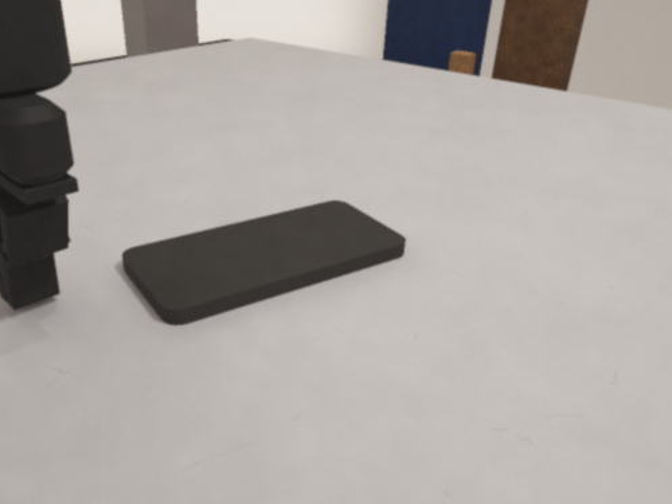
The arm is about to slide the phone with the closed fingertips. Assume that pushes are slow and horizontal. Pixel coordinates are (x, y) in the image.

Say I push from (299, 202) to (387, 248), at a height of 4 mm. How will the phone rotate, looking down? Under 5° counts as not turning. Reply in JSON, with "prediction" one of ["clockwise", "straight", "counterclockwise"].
{"prediction": "clockwise"}
